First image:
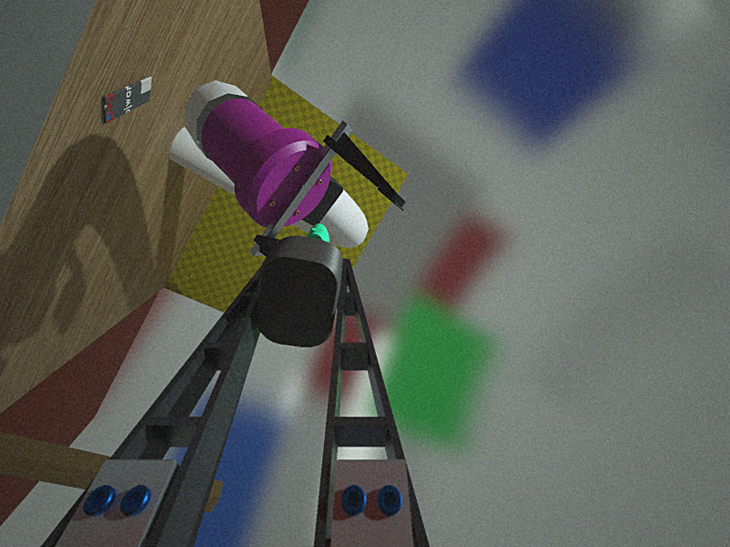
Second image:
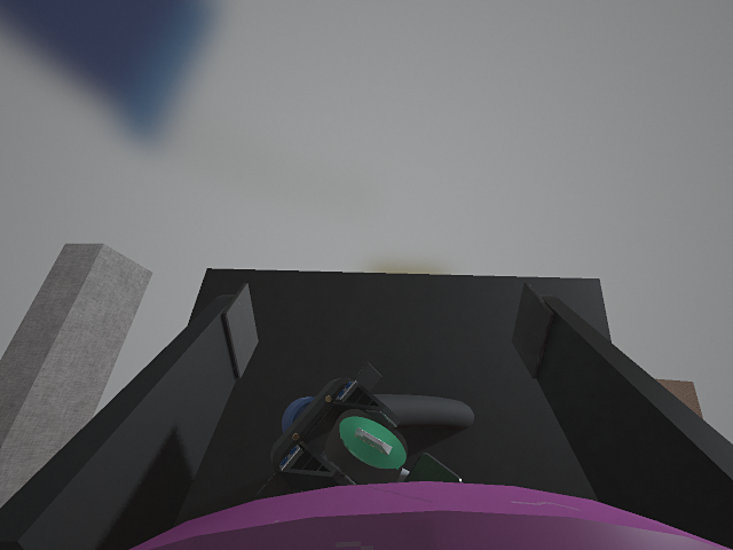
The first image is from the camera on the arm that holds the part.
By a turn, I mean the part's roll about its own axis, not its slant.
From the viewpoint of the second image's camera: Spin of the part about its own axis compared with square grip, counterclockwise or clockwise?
counterclockwise

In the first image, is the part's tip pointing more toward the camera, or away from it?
away

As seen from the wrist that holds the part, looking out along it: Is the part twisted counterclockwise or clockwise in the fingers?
clockwise

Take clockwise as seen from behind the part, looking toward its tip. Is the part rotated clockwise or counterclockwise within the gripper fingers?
clockwise
